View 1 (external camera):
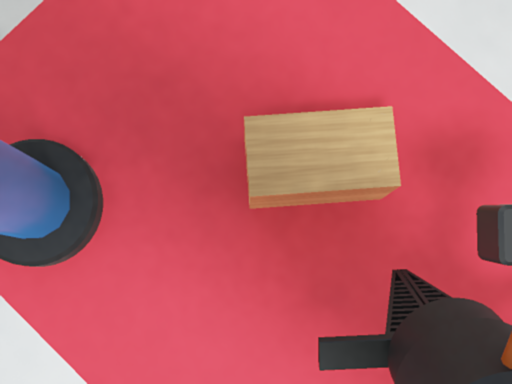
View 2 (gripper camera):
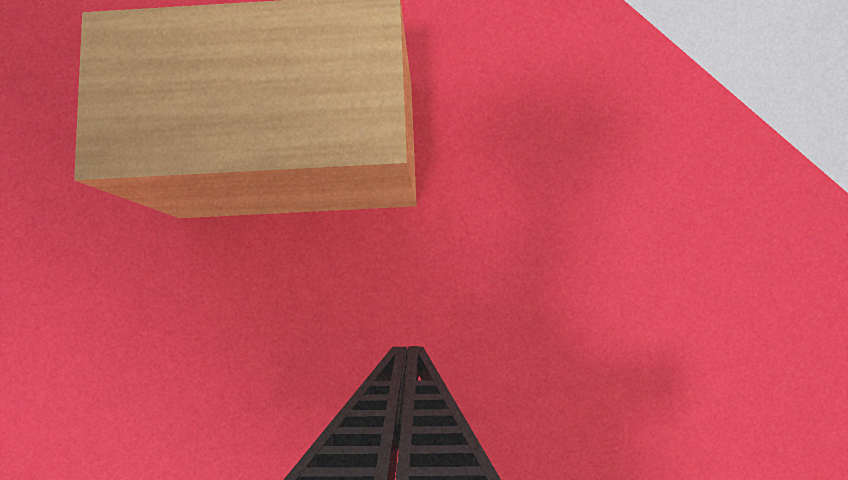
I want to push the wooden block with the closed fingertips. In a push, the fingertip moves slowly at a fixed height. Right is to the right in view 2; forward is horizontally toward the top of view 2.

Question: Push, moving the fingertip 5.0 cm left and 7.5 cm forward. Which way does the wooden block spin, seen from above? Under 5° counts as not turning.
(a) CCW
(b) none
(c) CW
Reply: b
